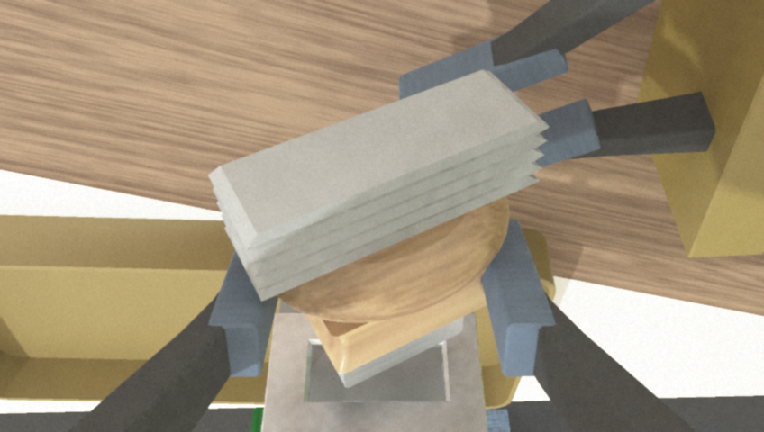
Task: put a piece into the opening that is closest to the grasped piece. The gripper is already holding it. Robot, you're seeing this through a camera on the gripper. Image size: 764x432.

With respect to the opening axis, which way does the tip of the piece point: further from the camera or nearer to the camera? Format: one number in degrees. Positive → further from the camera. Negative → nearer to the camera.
-1.7
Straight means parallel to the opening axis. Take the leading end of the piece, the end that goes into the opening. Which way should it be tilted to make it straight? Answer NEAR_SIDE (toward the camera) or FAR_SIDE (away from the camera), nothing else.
FAR_SIDE
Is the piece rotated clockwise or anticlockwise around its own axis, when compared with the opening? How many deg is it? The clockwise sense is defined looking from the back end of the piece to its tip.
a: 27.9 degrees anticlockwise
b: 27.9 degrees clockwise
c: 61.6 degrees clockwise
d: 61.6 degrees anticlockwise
a
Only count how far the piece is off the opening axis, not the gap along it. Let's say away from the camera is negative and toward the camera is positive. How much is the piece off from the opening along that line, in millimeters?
-3 mm
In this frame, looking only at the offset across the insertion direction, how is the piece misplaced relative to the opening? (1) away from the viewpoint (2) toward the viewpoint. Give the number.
1
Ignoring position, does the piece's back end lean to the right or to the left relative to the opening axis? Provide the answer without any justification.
left
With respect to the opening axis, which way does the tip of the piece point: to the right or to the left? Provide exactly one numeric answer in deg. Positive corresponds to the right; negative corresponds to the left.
2.3
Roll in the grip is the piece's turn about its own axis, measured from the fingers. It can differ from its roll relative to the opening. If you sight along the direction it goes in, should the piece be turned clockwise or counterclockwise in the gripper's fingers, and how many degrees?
Clockwise, 27.8 degrees
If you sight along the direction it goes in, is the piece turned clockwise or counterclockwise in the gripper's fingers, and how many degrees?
Counterclockwise, 27.8 degrees
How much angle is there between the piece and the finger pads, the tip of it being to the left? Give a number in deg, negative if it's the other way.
-2.3
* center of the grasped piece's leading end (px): (392, 340)
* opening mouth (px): (377, 369)
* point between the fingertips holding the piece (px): (382, 241)
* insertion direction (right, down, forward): [0.00, 0.65, 0.76]
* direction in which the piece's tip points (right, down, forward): [0.04, 0.67, 0.74]
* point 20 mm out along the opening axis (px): (376, 327)
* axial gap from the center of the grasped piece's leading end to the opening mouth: 9 mm
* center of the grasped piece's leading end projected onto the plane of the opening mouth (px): (391, 358)
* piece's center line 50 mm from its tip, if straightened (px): (395, 203)
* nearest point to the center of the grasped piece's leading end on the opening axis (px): (376, 351)
